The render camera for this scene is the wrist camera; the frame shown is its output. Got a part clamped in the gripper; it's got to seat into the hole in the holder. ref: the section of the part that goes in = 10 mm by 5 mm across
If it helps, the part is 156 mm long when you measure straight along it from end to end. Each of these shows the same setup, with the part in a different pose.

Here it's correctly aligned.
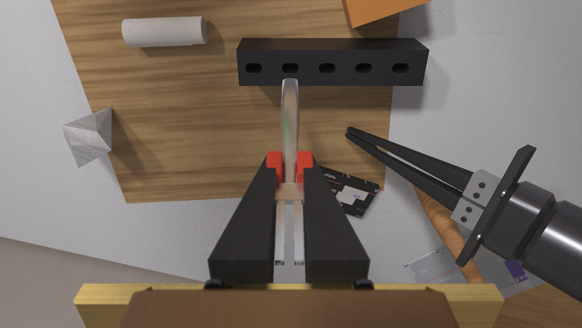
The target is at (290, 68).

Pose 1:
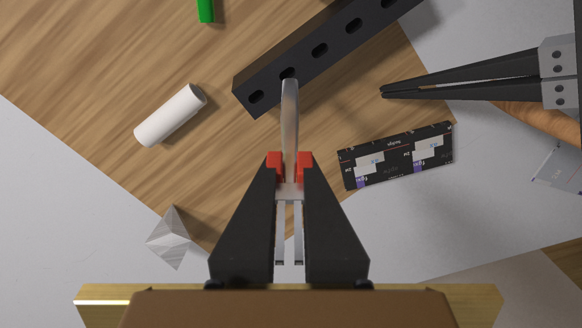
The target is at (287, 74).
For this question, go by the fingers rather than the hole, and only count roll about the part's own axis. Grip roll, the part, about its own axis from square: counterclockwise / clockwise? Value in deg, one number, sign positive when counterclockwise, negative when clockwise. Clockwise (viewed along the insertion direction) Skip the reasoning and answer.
0
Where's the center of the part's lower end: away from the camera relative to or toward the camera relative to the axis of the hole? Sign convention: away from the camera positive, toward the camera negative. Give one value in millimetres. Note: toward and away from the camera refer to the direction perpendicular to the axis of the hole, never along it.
2
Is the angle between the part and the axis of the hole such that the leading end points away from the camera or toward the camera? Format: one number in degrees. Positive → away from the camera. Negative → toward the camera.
0
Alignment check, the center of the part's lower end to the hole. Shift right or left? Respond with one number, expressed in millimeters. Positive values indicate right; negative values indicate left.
-1
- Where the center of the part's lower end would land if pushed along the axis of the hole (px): (288, 76)

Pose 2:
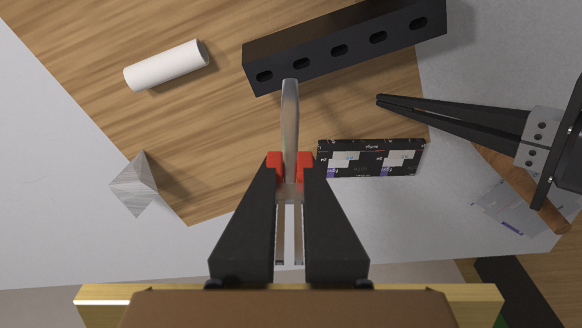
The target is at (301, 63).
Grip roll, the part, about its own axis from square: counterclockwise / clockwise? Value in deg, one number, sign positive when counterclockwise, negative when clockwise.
0
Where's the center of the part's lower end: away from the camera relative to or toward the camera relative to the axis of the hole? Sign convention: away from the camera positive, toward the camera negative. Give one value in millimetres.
4
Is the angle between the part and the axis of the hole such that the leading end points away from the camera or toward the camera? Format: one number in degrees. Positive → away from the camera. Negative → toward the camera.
9
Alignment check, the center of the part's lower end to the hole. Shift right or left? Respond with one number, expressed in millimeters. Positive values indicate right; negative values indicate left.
10
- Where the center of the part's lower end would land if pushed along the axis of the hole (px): (288, 72)

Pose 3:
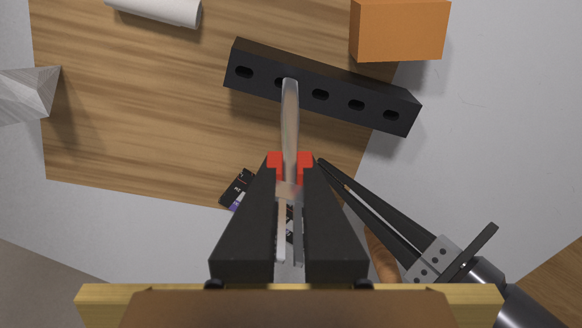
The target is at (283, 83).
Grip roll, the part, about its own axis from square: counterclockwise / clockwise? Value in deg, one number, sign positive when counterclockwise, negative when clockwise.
-16
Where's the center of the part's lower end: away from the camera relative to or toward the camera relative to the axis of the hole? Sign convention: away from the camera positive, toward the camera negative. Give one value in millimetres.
-2
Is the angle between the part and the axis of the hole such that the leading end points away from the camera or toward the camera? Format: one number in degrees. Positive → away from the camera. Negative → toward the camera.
-1
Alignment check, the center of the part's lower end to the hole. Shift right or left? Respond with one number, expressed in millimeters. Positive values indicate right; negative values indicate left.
-5
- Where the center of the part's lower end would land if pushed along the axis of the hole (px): (290, 79)

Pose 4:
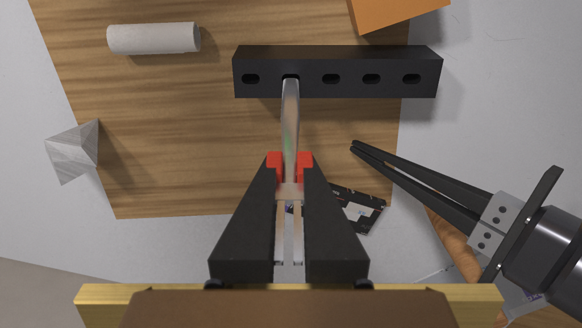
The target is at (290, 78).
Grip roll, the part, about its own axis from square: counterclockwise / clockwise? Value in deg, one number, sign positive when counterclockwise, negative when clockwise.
0
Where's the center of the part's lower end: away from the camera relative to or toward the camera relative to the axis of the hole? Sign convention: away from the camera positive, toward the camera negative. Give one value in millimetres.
1
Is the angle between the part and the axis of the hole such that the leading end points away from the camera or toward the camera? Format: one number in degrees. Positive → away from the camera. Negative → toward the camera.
0
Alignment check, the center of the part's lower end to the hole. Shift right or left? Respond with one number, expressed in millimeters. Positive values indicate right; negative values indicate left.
0
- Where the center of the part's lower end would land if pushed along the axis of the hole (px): (290, 79)

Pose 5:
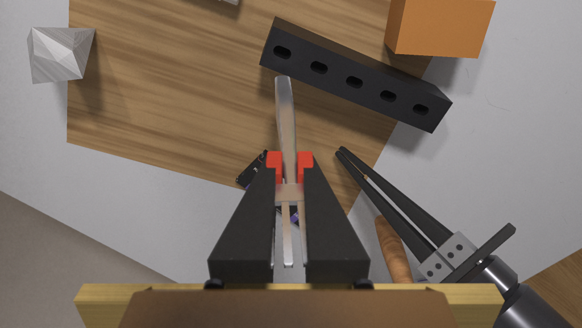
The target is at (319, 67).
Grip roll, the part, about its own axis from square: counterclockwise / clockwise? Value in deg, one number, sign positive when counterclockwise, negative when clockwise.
0
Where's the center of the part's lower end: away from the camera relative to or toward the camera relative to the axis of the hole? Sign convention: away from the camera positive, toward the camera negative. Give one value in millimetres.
2
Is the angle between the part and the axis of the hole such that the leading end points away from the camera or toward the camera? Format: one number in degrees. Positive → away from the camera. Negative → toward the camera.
-1
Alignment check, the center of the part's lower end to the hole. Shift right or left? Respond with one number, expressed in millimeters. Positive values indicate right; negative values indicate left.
24
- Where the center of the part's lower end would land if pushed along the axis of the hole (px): (282, 73)
